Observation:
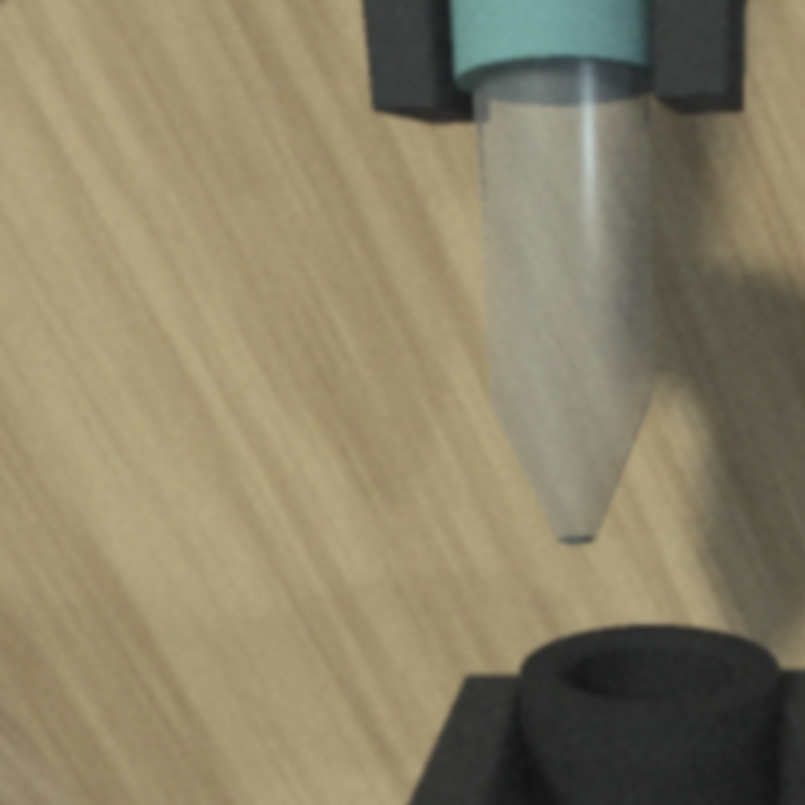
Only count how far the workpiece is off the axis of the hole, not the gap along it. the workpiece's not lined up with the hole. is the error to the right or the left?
to the left

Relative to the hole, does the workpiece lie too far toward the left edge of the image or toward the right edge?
It lies too far toward the left edge.

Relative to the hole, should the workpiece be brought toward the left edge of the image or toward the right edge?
It should be brought toward the right edge.

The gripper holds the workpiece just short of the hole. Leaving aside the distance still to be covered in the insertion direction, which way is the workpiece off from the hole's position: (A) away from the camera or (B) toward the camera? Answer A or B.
A
